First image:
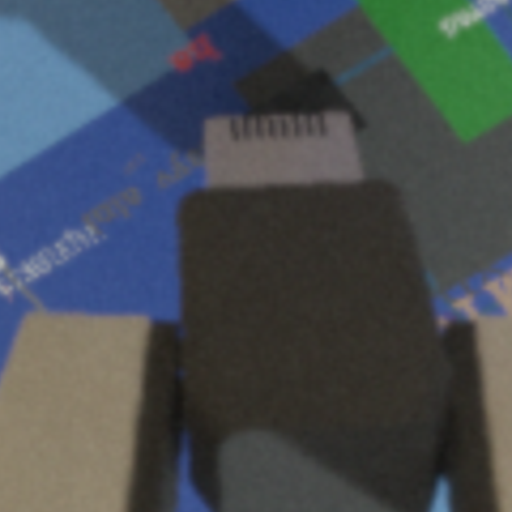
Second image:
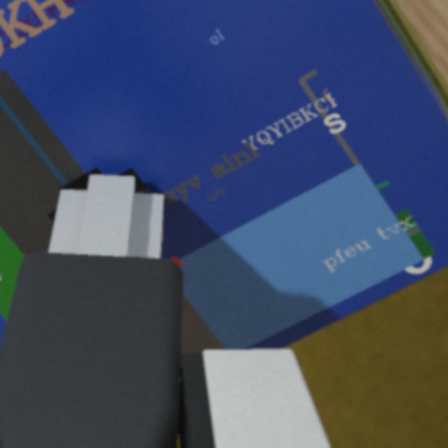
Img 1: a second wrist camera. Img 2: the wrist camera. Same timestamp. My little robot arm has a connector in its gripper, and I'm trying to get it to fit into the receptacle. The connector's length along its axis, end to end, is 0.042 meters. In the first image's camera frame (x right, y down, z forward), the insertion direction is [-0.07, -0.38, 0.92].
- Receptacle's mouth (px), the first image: (286, 132)
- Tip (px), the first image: (276, 150)
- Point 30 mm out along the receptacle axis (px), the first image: (299, 357)
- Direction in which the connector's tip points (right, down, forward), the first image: [-0.12, -0.35, 0.93]
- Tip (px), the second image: (112, 215)
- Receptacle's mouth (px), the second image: (105, 212)
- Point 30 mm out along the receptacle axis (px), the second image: (95, 389)
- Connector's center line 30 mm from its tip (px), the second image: (88, 402)
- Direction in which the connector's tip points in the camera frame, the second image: [0.07, -0.45, 0.89]
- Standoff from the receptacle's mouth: 1.6 mm
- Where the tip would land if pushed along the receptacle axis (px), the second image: (112, 207)
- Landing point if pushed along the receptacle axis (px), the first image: (276, 140)
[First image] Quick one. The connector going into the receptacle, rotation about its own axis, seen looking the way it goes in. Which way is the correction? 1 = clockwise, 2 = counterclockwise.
2
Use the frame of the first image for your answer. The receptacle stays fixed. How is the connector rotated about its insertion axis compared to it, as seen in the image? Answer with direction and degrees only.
clockwise 34 degrees
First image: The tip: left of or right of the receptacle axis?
Left
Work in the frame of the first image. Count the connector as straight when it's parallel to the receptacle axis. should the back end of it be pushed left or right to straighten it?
left
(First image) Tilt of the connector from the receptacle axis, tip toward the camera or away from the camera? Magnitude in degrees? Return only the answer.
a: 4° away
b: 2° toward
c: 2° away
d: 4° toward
c
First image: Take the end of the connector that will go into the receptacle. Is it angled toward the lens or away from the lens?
Away from the lens
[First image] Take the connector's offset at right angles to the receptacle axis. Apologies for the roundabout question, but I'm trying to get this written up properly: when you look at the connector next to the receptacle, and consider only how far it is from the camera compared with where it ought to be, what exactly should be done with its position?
Move it closer to the camera
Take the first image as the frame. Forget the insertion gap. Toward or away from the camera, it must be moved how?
Toward the camera
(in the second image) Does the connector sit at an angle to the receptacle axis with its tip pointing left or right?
Right
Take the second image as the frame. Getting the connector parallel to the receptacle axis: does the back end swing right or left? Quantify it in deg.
Right, 3°
